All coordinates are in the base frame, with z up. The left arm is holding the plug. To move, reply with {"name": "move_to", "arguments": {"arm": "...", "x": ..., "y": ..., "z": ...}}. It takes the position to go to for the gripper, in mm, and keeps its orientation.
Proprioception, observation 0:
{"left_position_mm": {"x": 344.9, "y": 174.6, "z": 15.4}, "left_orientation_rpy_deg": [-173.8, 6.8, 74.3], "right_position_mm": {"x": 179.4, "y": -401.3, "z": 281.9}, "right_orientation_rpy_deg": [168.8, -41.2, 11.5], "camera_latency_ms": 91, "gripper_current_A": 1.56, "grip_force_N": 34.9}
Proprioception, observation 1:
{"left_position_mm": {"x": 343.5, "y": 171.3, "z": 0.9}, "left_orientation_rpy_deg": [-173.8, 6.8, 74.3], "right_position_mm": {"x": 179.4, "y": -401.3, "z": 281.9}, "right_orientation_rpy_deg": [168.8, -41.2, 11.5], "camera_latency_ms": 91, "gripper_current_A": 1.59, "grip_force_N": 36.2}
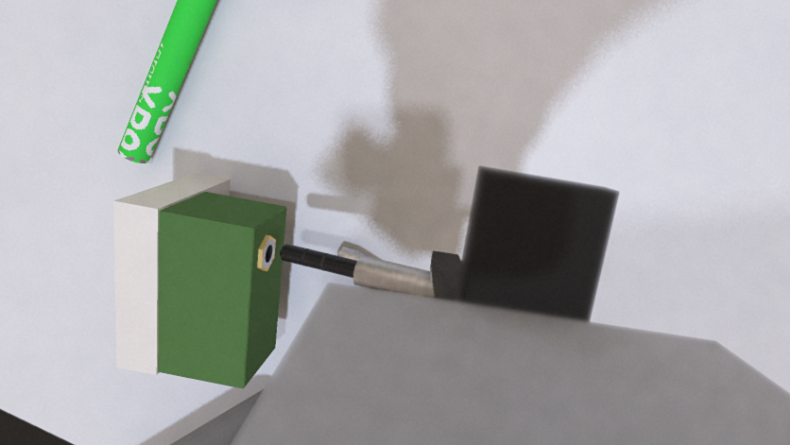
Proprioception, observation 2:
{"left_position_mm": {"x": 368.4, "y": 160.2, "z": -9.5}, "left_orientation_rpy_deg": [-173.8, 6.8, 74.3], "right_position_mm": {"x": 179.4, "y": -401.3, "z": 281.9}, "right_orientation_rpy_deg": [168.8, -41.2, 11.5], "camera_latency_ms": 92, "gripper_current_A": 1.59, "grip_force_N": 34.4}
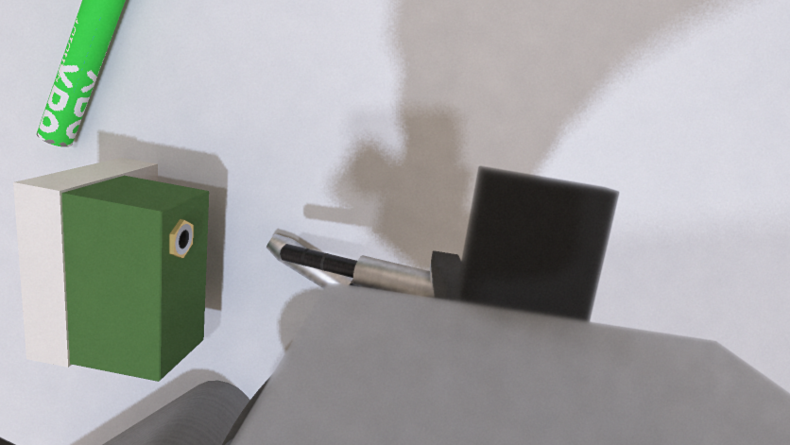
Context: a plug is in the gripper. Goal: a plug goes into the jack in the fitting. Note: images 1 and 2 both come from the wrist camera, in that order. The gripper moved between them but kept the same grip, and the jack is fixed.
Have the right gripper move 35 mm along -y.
{"name": "move_to", "arguments": {"arm": "right", "x": 179.4, "y": -436.3, "z": 281.9}}
